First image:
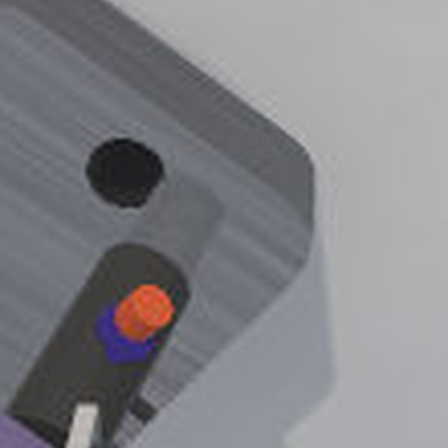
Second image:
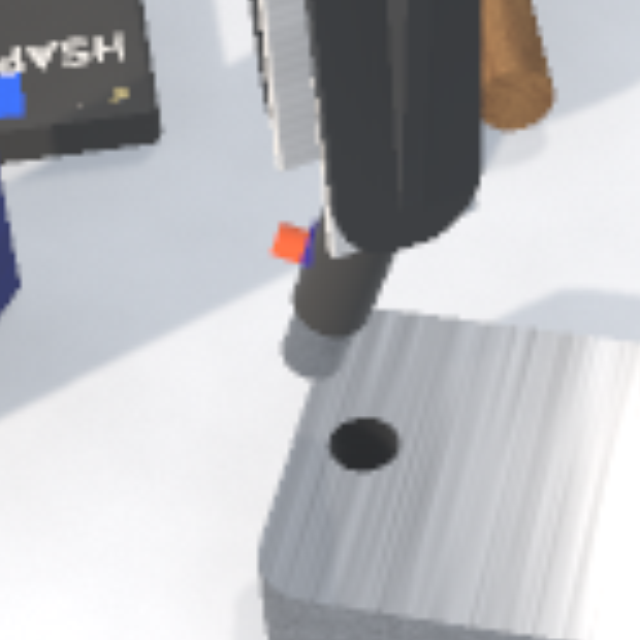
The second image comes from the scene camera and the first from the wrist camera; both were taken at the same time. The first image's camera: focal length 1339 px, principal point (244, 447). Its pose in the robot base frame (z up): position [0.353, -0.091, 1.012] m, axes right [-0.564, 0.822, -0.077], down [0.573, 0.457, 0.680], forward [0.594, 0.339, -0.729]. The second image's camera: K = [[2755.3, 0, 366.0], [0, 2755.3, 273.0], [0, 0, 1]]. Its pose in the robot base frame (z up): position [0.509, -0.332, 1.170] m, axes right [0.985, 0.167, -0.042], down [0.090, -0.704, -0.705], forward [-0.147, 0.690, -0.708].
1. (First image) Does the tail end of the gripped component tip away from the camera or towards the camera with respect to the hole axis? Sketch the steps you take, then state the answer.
Tip at (190, 203)
30 mm back along its center line: (92, 369)
If it were straight, that would be at (161, 350)
The difference has a component of 43.4 px away from the camera
At about 6.72 px/mm, that's 43.4 / 6.72 = 6.5 mm
Its tail end leans asin(6.5 / 30) = 13° that way, so its tip points towards the camera
=> Away
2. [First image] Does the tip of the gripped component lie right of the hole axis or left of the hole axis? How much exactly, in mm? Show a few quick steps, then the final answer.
Tip at (190, 203), hole at (125, 174)
Gap along the axis ≈ 12.1 mm
Pushed straight in, it lands at (199, 154)
Its miss has a component of 67.7 px right
Scale that way ≈ 7.41 px/mm
Offset = 67.7 / 7.41 = 9.1 mm
=> Right, 9.1 mm
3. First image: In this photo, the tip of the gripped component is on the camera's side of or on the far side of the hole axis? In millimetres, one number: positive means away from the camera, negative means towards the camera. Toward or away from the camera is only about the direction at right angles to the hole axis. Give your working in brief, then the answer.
The first image: tip at (190, 203), hole at (125, 174)
The second image: tip at (311, 354), hole at (364, 444)
Let g be the gap along the axis, d the offset away from the first image's camera, and s the offset to the right in the first image
s ≈ 9.1 mm
In the first image it looks 1.3 mm out along the axis: 0.54 g + 0.84 d - 0.04 s = 1.3
In the second image it looks -7.1 mm across the axis (right is positive): 0.99 d - 0.15 s = -7.1
Solving: g = 12.1 mm, d = -5.8 mm
=> -5.8
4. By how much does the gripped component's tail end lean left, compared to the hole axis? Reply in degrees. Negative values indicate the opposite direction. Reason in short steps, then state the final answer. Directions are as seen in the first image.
Tip at (190, 203)
30 mm back along its center line: (92, 369)
If it were straight, that would be at (161, 350)
The difference has a component of 63.1 px left
At about 8.86 px/mm, that's 63.1 / 8.86 = 7.1 mm
Its tail end leans asin(7.1 / 30) = 14° that way, so its tip points right
=> +14
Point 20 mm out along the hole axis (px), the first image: (103, 258)
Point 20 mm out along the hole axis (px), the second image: (358, 354)
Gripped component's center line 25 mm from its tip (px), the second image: (346, 264)
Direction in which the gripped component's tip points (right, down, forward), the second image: [-0.22, 0.54, 0.81]
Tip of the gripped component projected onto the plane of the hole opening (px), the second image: (316, 407)
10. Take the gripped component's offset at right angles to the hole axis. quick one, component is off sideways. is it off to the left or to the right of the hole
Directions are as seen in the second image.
to the left
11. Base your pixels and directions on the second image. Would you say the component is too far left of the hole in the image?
Yes
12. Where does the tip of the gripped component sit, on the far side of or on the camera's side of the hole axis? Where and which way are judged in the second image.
Far side
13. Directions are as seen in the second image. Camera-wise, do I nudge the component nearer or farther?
nearer
